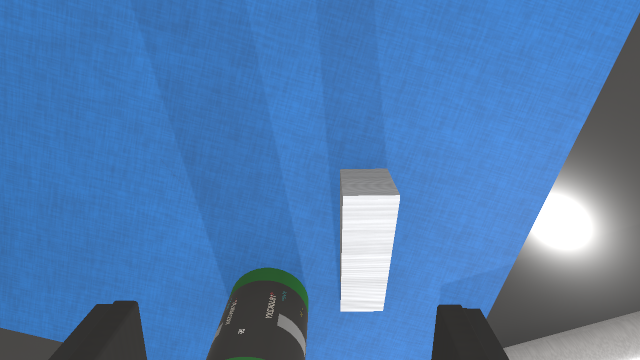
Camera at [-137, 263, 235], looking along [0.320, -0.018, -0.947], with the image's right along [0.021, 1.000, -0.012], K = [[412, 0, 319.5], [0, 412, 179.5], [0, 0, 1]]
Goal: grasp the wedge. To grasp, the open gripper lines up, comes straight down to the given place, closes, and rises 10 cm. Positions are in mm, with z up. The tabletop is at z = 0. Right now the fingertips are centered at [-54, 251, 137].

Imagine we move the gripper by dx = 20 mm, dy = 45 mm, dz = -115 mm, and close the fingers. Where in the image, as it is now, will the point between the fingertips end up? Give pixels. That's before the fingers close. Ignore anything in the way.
[386, 229]

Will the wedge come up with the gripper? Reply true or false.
true
